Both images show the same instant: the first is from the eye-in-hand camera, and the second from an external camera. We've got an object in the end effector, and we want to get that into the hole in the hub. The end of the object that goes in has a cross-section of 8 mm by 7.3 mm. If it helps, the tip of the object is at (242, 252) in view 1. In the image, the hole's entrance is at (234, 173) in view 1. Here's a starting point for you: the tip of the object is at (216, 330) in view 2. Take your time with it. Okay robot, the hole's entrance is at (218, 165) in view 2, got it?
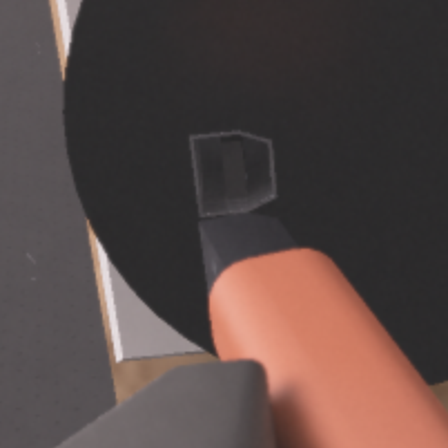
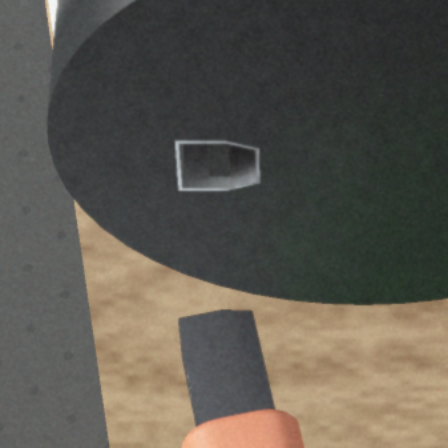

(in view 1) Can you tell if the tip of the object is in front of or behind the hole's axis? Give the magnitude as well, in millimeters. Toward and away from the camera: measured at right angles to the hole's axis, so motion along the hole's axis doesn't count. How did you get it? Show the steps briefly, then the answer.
View 1: tip at (242, 252), hole at (234, 173)
View 2: tip at (216, 330), hole at (218, 165)
Let g be the gap along the axis, d the offset away from view 1's camera, and s the offset to the right in view 1
s ≈ 0.3 mm
In view 1 it looks 7.3 mm out along the axis: 0.36 g + 0.93 d = 7.3
In view 2 it looks 16.0 mm out along the axis: 0.84 g + 0.55 d = 16.0
Solving: g = 18.6 mm, d = 0.6 mm
=> 0.6 mm behind
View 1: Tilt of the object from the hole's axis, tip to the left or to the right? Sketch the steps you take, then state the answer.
Tip at (242, 252)
30 mm back along its center line: (340, 413)
If it were straight, that would be at (253, 430)
The difference has a component of 88.3 px to the right
At about 14.09 px/mm, that's 88.3 / 14.09 = 6.3 mm
Its tail end leans asin(6.3 / 30) = 12° that way, so its tip points to the left
=> Left
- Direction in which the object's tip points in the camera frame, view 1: [-0.26, -0.39, 0.88]
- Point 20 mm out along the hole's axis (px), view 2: (213, 338)
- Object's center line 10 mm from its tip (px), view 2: (235, 420)
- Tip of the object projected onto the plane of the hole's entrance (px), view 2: (220, 168)
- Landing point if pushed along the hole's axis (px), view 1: (237, 177)
